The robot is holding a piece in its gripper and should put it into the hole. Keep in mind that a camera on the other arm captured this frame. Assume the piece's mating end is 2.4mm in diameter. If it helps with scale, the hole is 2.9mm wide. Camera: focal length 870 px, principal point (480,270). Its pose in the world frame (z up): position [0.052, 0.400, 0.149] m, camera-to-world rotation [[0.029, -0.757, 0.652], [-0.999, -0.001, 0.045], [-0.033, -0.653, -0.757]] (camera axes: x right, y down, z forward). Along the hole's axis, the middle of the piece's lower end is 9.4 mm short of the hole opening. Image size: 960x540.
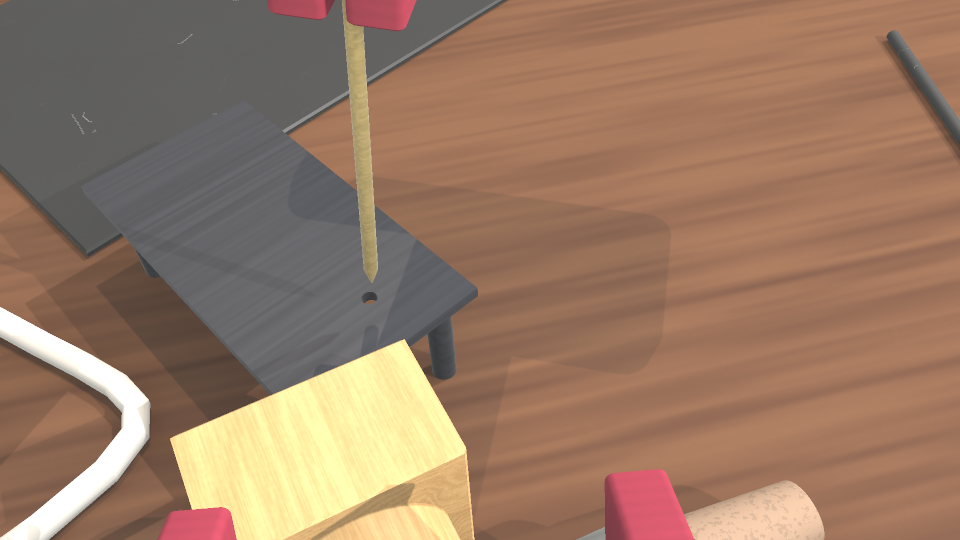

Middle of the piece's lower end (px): (371,282)
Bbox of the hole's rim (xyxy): [361, 291, 377, 304]
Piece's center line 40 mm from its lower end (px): (358,94)
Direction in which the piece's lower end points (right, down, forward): [-0.05, 0.65, 0.76]
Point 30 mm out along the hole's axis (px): (344,176)
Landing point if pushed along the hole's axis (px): (378,316)
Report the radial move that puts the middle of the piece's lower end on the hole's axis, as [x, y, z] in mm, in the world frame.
[4.1, 2.1, 0.0]
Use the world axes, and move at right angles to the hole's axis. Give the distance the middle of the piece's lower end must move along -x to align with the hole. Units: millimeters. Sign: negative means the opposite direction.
-4.1
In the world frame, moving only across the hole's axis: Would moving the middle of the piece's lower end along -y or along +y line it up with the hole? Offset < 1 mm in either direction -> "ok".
+y
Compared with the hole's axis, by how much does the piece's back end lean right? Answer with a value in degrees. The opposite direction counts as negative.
+4
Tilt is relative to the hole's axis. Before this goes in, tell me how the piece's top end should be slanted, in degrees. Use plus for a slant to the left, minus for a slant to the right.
+4°
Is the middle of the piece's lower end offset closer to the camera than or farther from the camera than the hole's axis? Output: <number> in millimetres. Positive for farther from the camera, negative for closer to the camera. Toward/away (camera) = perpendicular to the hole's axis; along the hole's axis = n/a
-4.5
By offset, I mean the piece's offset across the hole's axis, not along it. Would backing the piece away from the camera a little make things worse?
No
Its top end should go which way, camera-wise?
Away from the camera.
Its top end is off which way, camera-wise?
Toward the camera.
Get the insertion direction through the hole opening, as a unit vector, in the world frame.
[0.00, 0.00, -1.00]
